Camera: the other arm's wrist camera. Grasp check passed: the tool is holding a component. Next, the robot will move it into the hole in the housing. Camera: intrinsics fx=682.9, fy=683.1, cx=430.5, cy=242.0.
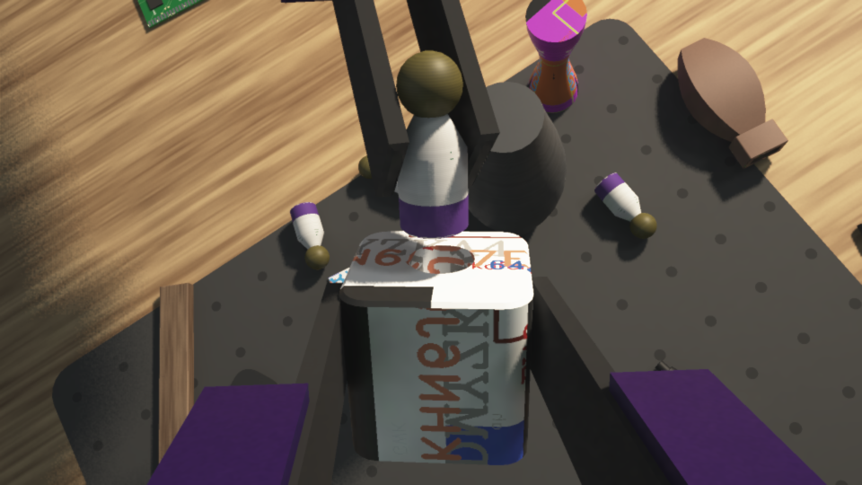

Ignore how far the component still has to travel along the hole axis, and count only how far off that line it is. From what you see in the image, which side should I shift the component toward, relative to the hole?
The right
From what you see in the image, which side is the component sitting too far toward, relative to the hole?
The left
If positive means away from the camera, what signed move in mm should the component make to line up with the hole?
+3.3 mm
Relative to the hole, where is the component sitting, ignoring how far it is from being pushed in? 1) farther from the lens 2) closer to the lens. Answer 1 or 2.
2
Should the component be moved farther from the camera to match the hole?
Yes
